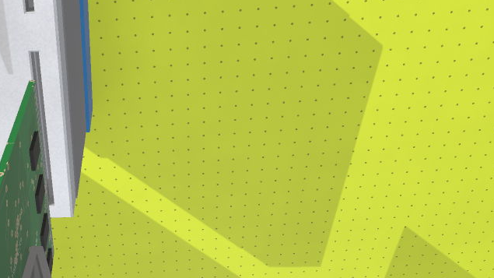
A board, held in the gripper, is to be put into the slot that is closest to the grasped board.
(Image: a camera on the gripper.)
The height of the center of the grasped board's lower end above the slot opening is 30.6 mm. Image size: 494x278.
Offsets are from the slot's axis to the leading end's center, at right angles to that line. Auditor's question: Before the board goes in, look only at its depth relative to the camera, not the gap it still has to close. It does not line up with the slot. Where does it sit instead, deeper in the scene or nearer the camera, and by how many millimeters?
Nearer the camera, 5 mm
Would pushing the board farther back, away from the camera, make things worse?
No
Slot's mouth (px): (43, 136)
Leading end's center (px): (43, 175)
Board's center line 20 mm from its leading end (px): (34, 217)
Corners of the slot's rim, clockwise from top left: (30, 52), (38, 52), (54, 206), (47, 206)
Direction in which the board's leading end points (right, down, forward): [-0.04, -0.52, 0.86]
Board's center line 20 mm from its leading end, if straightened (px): (32, 217)
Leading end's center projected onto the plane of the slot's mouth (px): (55, 127)
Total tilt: 1.5 degrees
